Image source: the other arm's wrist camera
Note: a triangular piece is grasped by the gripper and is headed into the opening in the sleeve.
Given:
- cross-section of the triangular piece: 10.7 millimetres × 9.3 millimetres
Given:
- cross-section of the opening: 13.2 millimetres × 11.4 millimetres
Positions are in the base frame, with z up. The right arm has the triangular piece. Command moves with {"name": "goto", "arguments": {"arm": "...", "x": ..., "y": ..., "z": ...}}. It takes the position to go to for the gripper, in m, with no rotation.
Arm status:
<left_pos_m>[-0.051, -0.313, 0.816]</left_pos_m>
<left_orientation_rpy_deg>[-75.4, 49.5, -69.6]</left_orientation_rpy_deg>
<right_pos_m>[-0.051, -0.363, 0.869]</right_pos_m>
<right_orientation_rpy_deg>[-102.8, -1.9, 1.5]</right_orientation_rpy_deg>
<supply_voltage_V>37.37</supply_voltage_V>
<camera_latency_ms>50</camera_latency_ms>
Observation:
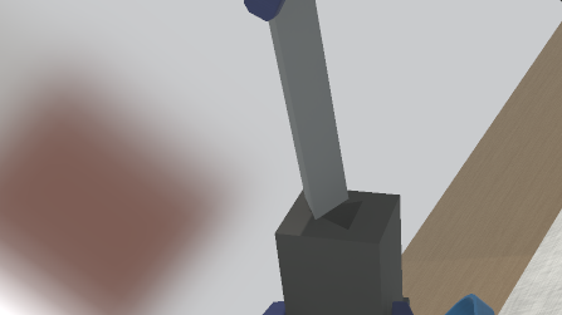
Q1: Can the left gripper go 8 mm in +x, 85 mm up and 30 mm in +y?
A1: {"name": "goto", "arguments": {"arm": "left", "x": -0.043, "y": -0.283, "z": 0.901}}
